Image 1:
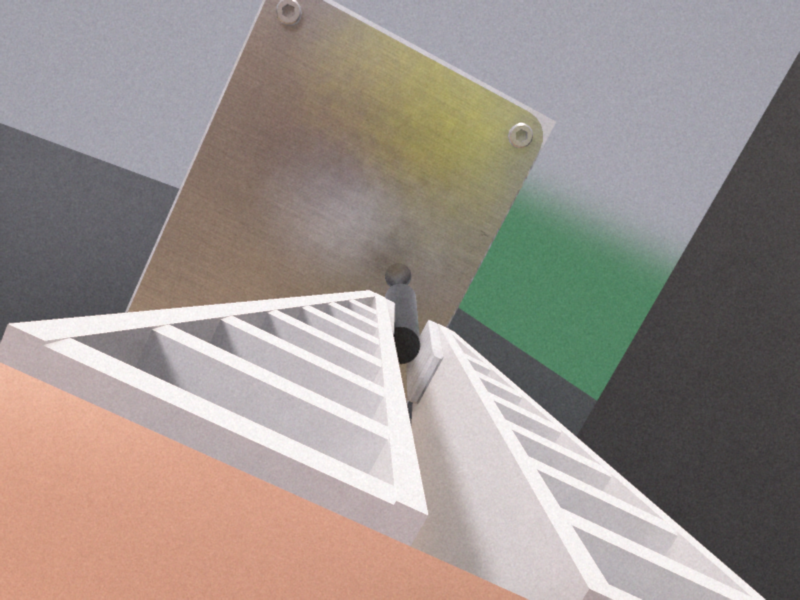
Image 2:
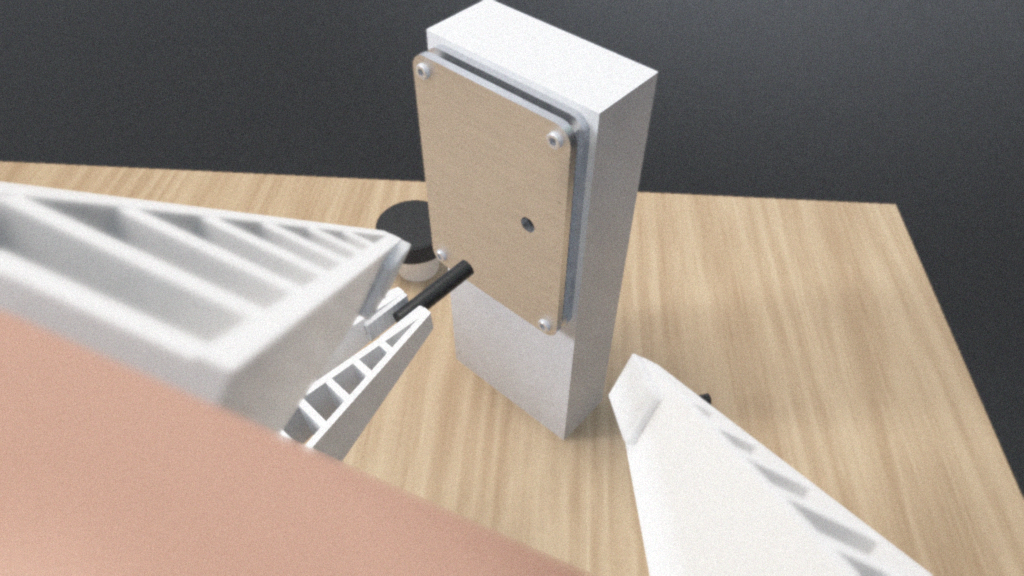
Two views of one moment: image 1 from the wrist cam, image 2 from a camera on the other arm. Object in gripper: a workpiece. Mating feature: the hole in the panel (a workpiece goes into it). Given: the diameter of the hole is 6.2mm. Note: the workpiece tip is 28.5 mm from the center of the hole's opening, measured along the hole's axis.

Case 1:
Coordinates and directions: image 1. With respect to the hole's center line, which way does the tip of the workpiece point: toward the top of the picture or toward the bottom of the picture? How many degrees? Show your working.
Tip at (400, 298)
20 mm back along its center line: (400, 328)
If it were straight, that would be at (406, 323)
The difference has a component of 4.5 px toward the bottom of the picture
At about 5.97 px/mm, that's 4.5 / 5.97 = 0.8 mm
Its rear end leans asin(0.8 / 20) = 2° that way, so its tip points toward the top of the picture
So: 2° up

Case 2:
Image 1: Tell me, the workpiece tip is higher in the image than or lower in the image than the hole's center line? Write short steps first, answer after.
Tip at (400, 298), hole at (398, 276)
Gap along the axis ≈ 28.5 mm
Pushed straight in, it lands at (394, 273)
Its miss has a component of 2.7 px toward the top of the picture
Scale that way ≈ 4.27 px/mm
Offset = 2.7 / 4.27 = 0.6 mm
So: higher

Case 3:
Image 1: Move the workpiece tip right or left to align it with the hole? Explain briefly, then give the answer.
Tip at (400, 298), hole at (398, 276)
Gap along the axis ≈ 28.5 mm
Pushed straight in, it lands at (394, 273)
Its miss has a component of 4.0 px left
Scale that way ≈ 4.33 px/mm
Offset = 4.0 / 4.33 = 0.9 mm
So: right

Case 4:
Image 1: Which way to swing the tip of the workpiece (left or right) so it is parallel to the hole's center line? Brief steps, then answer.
Tip at (400, 298)
20 mm back along its center line: (400, 328)
If it were straight, that would be at (406, 323)
The difference has a component of 6.2 px left
At about 6.13 px/mm, that's 6.2 / 6.13 = 1.0 mm
Its rear end leans asin(1.0 / 20) = 3° that way, so its tip points right
So: left
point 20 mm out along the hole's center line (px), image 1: (402, 293)
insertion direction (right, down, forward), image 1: [-0.05, -0.20, 0.98]
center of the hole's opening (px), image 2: (527, 224)
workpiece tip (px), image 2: (467, 267)
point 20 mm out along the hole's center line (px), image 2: (487, 255)
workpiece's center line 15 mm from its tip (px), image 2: (433, 293)
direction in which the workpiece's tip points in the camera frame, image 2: [0.69, -0.57, 0.45]
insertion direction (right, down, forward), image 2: [0.67, -0.55, 0.50]
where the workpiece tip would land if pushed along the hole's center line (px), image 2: (525, 223)
